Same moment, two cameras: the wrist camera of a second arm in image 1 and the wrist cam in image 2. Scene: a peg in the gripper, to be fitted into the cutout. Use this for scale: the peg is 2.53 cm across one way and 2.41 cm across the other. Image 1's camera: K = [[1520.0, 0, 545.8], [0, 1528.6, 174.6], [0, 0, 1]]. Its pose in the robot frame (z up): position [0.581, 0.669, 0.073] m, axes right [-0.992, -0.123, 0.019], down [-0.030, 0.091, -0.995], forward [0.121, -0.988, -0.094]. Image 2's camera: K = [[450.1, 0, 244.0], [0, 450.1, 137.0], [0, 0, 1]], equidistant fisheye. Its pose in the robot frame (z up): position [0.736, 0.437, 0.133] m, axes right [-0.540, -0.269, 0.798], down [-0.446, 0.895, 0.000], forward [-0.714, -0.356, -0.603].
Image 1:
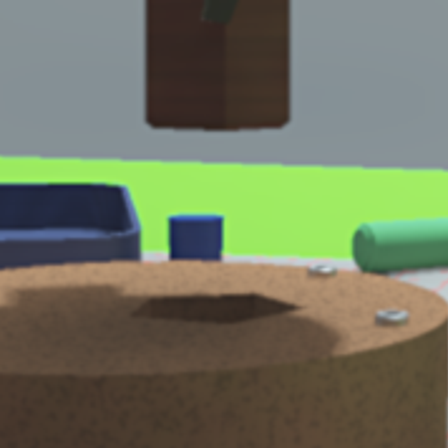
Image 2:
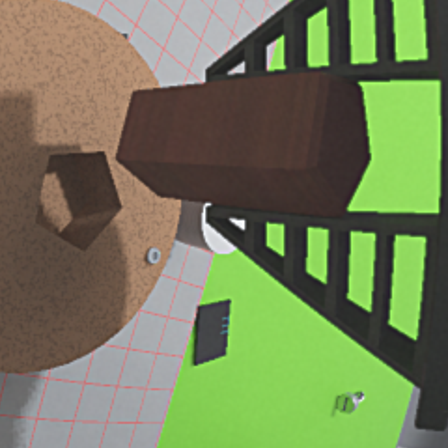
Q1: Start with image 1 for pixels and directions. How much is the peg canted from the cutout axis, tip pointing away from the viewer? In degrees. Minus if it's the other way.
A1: 0
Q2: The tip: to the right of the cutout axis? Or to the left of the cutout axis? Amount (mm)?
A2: Right, 0.2 mm
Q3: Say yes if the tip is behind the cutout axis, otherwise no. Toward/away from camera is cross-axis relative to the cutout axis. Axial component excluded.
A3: Yes
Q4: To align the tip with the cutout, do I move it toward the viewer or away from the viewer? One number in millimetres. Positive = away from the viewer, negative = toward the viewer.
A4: -16.5
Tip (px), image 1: (215, 127)
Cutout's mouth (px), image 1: (214, 307)
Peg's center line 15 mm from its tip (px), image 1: (215, 43)
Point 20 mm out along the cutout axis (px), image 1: (214, 190)
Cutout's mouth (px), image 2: (80, 198)
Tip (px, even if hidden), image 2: (155, 139)
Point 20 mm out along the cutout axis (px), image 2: (123, 206)
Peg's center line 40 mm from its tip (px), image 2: (308, 140)
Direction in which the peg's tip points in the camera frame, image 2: [-0.80, 0.00, 0.60]
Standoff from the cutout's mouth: 29.6 mm
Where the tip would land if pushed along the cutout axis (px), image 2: (86, 139)
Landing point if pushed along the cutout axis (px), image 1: (215, 290)
